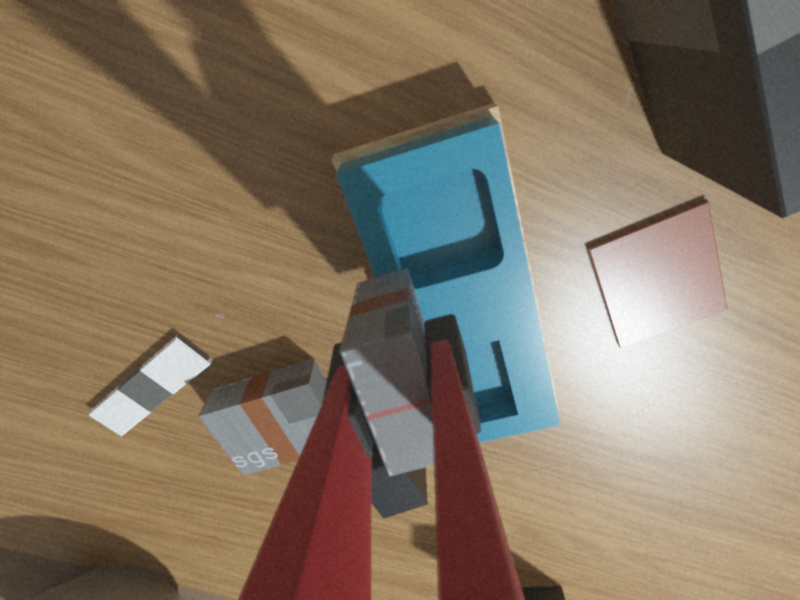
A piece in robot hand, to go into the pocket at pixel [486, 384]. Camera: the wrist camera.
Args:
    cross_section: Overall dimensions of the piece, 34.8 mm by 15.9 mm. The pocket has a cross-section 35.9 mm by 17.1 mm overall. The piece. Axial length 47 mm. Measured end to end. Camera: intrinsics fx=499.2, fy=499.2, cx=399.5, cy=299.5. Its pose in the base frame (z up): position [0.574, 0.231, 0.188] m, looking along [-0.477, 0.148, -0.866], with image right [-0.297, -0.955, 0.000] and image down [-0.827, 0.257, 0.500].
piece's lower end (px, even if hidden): (399, 325)
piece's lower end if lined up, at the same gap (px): (490, 403)
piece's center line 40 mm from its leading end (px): (398, 392)

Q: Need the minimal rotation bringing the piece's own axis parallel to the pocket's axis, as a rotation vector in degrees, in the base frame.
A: [-3, -9, 0]

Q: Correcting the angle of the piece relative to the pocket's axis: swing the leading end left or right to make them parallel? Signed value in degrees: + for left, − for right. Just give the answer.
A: -1.4

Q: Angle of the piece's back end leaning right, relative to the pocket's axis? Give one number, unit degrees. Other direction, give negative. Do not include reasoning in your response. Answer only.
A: 1.4

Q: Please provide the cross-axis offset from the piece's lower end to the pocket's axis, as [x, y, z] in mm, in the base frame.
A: [-39.9, -20.5, 0.0]

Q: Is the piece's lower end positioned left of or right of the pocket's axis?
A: left
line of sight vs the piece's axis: 23.1 deg
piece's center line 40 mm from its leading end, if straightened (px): (399, 415)

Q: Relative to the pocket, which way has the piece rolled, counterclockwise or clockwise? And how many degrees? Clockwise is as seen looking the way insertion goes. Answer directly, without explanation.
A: 0.0 deg

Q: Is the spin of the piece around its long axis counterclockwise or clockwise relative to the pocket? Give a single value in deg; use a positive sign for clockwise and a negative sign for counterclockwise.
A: 0.0
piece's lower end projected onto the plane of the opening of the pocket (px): (399, 309)

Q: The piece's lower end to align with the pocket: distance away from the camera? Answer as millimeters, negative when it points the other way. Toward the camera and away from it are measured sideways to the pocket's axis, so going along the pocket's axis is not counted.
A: 36

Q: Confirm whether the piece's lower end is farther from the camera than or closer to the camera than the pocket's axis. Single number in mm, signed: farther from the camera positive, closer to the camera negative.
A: -36

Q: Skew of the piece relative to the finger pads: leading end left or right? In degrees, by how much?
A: left, 2.8 deg

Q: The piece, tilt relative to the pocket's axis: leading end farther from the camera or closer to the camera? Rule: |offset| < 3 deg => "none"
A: farther

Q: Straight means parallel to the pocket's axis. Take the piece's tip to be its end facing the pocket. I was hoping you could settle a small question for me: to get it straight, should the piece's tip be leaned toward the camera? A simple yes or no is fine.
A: Yes
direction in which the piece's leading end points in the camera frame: [0.00, -0.34, 0.94]

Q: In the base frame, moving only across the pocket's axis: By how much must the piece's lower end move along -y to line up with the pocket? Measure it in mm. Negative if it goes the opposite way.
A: 21

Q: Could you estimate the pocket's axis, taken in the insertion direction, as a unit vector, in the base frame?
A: [0.00, 0.00, -1.00]

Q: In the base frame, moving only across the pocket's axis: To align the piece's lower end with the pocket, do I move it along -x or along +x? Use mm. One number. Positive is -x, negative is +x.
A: 40
